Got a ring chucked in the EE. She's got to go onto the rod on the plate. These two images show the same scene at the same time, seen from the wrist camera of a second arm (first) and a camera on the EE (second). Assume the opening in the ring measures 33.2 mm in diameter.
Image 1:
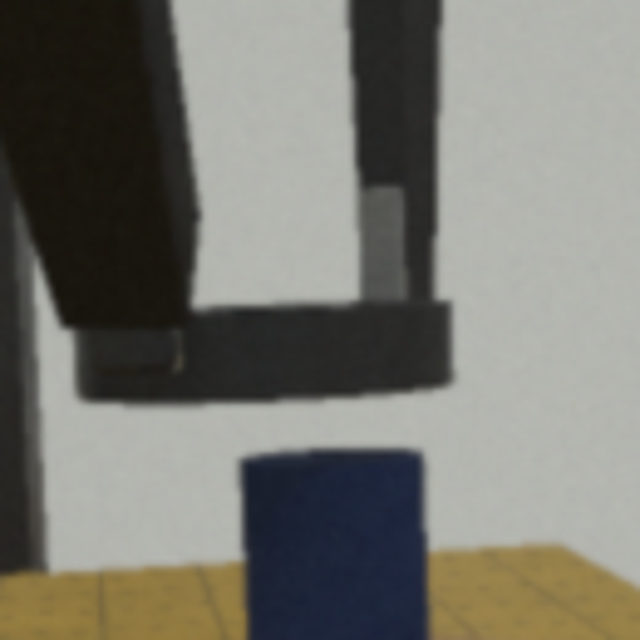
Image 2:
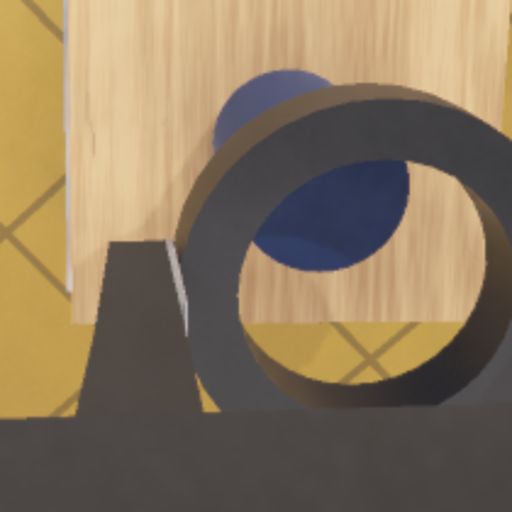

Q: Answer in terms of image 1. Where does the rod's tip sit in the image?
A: [331, 456]
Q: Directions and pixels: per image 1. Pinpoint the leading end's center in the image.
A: [266, 390]
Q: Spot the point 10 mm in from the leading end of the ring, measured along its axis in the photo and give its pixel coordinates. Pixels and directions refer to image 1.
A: [263, 312]
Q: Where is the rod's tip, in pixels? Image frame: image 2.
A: [322, 190]
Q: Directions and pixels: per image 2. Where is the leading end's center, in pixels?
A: [356, 264]
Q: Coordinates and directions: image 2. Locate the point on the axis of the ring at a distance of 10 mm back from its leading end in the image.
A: [375, 292]
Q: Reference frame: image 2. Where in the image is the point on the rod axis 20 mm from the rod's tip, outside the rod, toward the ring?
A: [356, 235]
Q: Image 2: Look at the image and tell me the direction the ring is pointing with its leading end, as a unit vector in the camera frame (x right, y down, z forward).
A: [0.01, -0.23, 0.97]
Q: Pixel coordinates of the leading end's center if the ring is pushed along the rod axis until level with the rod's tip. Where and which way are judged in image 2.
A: [342, 244]
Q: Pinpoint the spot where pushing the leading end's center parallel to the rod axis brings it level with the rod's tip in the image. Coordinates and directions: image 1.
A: [269, 456]
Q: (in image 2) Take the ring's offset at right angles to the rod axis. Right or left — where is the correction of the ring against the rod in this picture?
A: Left
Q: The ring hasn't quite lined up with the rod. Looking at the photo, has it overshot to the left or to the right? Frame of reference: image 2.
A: It has overshot to the right.
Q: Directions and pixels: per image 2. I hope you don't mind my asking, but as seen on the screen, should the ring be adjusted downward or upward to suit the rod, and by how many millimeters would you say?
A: Upward, 7.7 mm
